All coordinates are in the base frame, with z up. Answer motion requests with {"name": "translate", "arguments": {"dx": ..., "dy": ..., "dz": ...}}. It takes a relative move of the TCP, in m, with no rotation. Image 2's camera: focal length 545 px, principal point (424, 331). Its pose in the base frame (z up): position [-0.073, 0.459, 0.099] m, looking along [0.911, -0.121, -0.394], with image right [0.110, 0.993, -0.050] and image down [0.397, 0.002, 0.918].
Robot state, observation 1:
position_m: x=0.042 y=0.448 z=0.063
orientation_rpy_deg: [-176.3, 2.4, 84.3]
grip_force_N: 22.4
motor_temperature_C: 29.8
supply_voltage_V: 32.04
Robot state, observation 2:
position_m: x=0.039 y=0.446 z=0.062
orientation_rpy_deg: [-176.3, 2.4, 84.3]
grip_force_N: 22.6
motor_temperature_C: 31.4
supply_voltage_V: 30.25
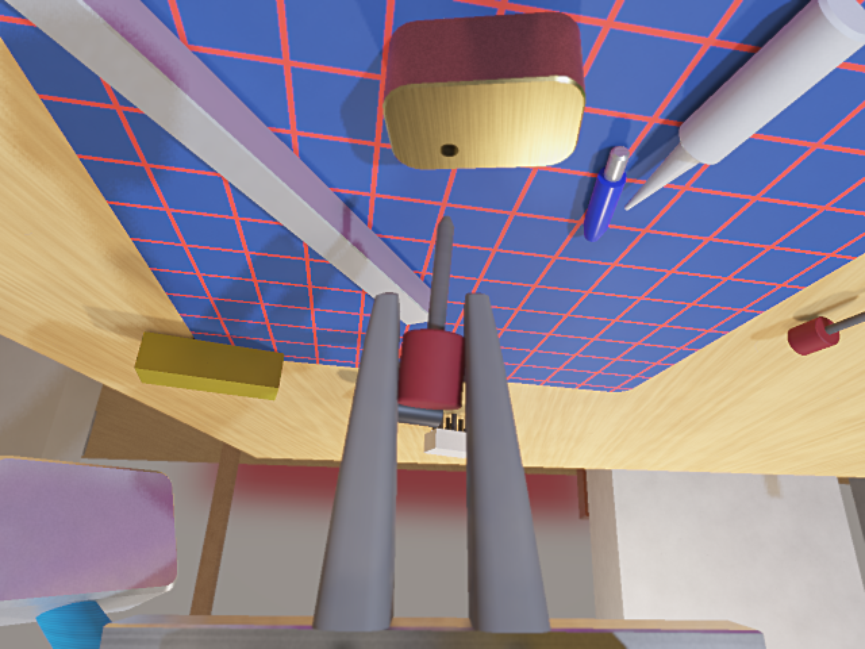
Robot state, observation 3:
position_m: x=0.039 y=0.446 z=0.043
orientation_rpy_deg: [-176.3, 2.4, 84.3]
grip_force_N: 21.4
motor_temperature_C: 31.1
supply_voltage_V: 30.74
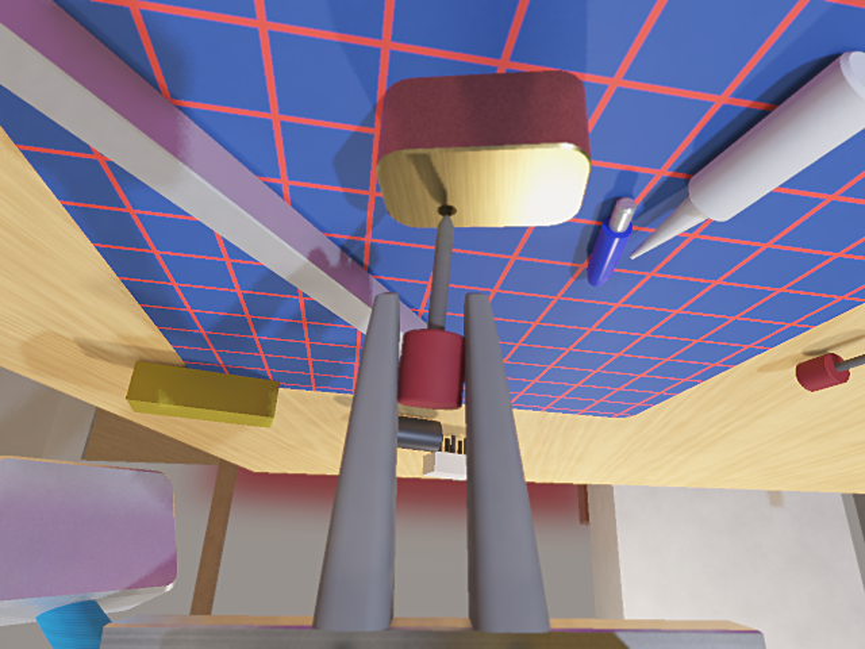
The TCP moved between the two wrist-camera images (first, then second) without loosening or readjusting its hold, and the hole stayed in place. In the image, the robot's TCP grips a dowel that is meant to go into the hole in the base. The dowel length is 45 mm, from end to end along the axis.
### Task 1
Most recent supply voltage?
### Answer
30.74 V
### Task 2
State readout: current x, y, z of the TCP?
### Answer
x=0.039 y=0.446 z=0.043
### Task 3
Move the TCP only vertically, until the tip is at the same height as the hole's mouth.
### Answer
{"name": "translate", "arguments": {"dx": 0.000, "dy": 0.000, "dz": -0.002}}
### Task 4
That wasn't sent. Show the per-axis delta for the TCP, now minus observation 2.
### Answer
x=0.000 y=0.000 z=-0.019
